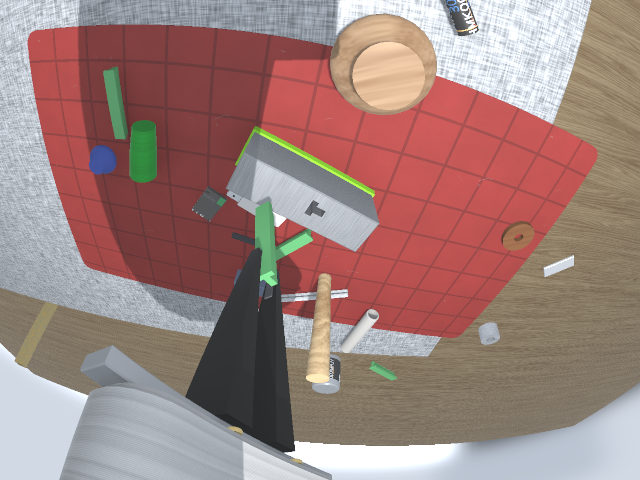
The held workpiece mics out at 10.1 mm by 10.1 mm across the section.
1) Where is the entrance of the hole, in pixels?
[316, 210]

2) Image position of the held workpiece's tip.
[266, 209]

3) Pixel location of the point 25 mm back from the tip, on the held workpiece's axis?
[267, 236]

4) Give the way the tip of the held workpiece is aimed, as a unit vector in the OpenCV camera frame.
[-0.13, -0.69, 0.72]

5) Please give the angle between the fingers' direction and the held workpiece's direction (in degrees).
10

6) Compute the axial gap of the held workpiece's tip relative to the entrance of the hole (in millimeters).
9

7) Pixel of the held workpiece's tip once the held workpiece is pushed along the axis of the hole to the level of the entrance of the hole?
[268, 202]

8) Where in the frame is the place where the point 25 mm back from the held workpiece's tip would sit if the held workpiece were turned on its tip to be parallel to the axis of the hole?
[261, 232]

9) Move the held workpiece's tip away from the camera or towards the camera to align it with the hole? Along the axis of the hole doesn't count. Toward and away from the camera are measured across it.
away

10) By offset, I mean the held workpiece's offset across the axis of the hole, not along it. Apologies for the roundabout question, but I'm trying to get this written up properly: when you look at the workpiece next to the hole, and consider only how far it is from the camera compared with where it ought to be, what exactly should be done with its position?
Move it farther from the camera

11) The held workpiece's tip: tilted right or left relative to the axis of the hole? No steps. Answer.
left

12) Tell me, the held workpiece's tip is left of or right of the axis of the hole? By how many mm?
32 mm left

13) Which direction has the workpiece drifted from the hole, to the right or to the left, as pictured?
It has drifted to the left.

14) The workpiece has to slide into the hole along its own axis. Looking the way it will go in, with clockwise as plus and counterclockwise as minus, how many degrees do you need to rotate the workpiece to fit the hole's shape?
-30°

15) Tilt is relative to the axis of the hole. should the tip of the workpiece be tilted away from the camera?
yes
